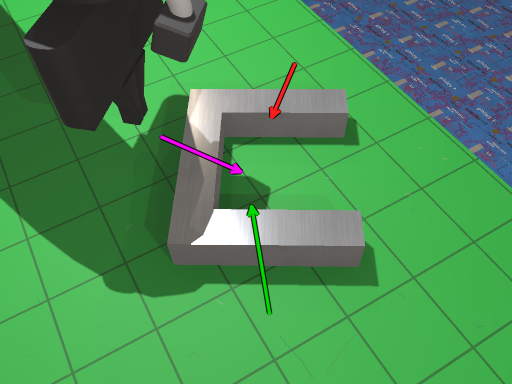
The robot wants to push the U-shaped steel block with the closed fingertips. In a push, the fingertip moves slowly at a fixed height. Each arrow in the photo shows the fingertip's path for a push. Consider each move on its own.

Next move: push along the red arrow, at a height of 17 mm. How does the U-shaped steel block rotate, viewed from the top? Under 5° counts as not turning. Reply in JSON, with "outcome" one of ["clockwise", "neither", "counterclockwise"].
{"outcome": "neither"}

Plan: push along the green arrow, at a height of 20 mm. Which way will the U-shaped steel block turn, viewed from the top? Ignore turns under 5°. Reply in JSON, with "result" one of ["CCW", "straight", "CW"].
{"result": "straight"}

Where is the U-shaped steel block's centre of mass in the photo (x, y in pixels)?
(249, 169)
